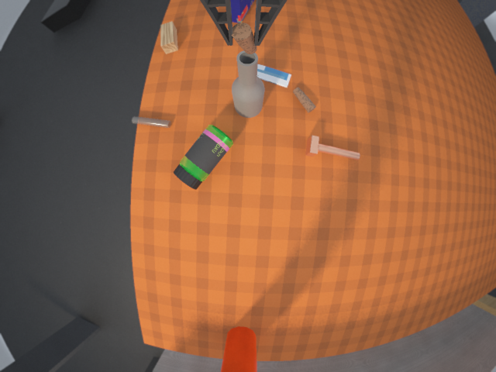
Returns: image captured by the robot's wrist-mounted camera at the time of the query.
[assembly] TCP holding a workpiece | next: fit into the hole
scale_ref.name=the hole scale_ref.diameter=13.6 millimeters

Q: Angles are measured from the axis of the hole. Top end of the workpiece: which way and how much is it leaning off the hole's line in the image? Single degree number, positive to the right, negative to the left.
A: -10°

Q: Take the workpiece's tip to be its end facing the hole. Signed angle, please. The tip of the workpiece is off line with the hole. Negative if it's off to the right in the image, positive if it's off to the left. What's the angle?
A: -10°

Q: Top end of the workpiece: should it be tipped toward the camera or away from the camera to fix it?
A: away

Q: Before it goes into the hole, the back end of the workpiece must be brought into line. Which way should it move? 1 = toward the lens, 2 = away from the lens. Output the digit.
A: 2

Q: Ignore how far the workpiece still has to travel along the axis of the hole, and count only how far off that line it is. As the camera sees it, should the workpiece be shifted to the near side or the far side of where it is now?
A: the near side

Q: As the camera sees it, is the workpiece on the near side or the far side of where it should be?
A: the far side

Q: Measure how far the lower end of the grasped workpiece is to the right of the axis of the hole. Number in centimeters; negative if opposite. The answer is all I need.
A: 0.3

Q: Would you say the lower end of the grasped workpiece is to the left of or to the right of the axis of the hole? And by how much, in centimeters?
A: right, 0.3 cm

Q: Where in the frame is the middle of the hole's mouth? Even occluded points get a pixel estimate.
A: (247,57)

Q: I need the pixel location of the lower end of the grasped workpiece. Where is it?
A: (250,48)

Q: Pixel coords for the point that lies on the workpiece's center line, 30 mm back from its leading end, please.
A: (242,34)

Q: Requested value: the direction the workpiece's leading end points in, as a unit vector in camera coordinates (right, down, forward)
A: [0.23, -0.30, 0.93]

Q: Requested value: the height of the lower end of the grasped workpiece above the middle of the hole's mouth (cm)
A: 1.1 cm

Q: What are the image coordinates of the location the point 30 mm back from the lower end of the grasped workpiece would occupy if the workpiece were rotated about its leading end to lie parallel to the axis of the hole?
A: (250,23)

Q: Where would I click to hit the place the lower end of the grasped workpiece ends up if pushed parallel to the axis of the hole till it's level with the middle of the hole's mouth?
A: (250,56)
